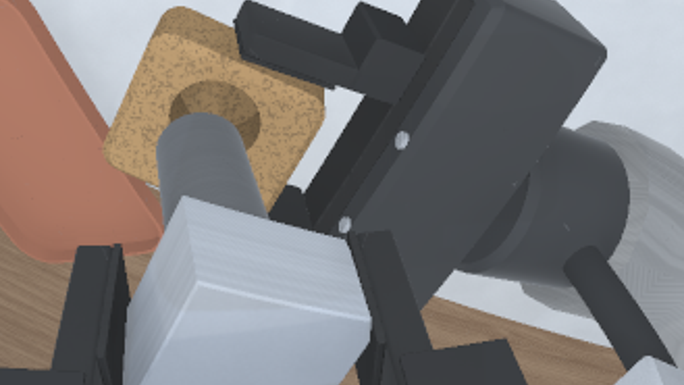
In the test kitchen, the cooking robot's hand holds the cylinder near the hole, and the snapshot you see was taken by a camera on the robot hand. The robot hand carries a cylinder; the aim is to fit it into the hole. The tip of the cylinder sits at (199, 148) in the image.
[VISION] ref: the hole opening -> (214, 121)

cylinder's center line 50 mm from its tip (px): (228, 276)
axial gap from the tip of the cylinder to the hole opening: 13 mm
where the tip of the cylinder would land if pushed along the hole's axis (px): (205, 122)
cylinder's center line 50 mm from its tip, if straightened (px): (165, 287)
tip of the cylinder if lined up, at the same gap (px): (208, 147)
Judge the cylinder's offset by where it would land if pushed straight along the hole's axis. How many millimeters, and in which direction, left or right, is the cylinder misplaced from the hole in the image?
2 mm, left
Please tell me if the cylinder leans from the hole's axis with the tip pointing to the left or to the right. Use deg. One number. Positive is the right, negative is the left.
-13
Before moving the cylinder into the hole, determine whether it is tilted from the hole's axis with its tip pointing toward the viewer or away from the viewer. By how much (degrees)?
away, 6°
